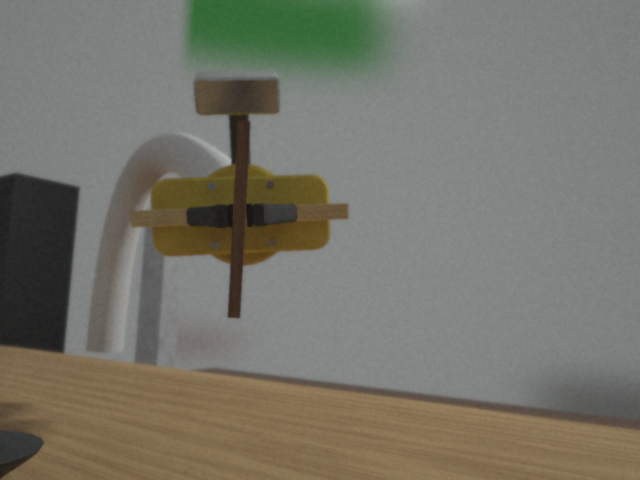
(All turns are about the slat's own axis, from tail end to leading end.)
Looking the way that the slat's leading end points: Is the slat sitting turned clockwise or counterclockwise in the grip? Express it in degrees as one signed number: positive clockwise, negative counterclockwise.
-5
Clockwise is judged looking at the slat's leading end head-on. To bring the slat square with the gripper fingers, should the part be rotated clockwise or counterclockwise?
Counterclockwise
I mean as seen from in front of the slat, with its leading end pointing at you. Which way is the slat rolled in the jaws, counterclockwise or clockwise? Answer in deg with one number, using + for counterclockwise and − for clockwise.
-5
